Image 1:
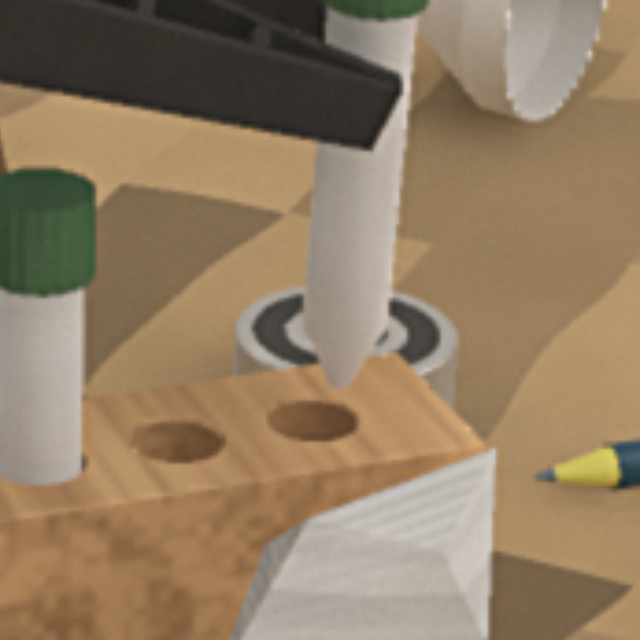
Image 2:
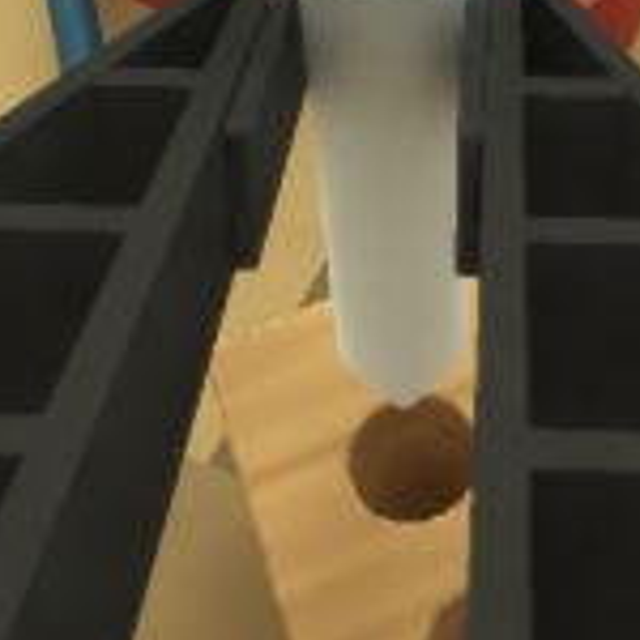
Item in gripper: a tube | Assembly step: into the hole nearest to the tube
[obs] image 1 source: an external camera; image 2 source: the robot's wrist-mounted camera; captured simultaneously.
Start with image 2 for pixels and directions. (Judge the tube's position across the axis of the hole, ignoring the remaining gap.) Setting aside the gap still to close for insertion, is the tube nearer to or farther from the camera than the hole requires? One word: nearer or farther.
farther

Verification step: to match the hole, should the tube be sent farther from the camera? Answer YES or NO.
NO

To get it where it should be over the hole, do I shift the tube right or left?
left

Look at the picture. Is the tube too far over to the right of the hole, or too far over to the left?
right

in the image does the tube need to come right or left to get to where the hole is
left

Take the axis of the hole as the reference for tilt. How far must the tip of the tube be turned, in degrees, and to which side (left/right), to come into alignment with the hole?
6.5 degrees, right

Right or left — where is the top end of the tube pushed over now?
It is pushed over to the right.

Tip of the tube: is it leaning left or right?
Left.
